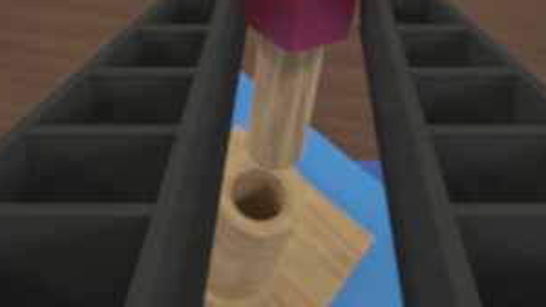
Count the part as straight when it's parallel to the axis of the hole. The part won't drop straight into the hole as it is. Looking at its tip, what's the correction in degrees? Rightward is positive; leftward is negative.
-8°
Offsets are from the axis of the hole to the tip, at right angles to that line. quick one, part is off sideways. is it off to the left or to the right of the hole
to the left
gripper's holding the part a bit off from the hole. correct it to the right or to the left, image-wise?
to the right
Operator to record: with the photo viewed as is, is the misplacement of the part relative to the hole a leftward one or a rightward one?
Leftward
